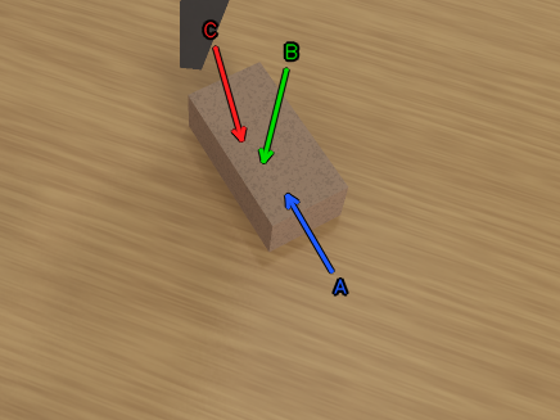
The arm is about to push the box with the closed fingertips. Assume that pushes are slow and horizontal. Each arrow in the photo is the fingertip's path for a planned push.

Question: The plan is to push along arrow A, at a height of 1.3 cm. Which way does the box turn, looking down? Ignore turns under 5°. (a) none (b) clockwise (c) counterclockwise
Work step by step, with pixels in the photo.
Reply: The push goes from (331, 271) to (287, 195).
In the photo, it goes mostly up.
The center of mass is at (264, 154).
The push's line passes through the center of mass.
Pushing up, through the center of mass, slides it with almost no turn.
Answer: a
